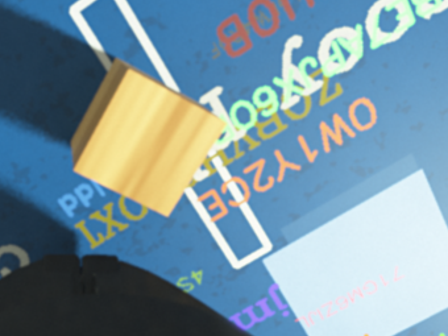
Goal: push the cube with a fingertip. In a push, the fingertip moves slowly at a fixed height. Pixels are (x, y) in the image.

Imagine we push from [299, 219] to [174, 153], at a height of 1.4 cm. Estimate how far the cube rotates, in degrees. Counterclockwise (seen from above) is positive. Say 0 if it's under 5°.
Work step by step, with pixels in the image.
In the image, it goes mostly left.
The center of mass is at [140, 133]. Projected to the push's height, it's at [143, 138].
The push's line passes through the center of mass.
Pushing left, through the center of mass, slides it with almost no turn.
Answer: 0
